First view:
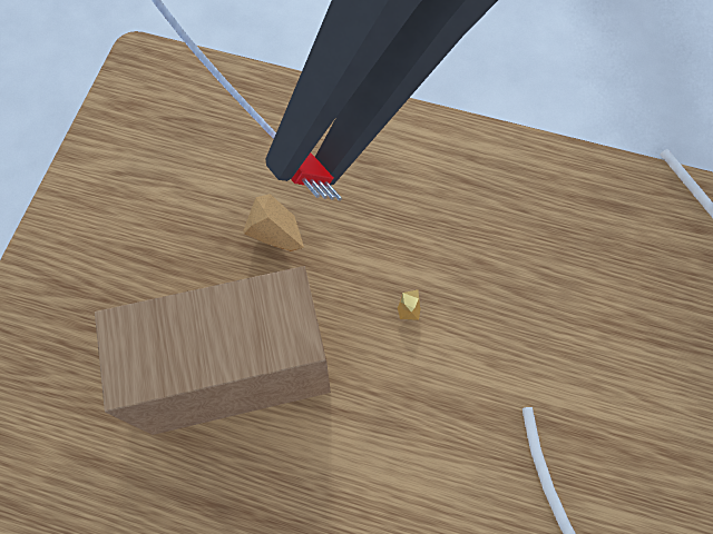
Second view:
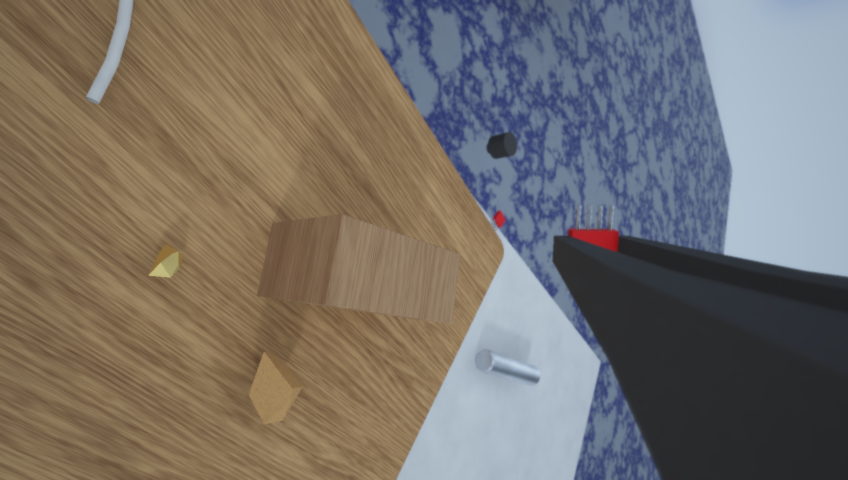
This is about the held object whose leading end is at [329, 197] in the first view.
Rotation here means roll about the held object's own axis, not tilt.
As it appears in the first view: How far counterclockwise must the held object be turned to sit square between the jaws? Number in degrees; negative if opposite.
1
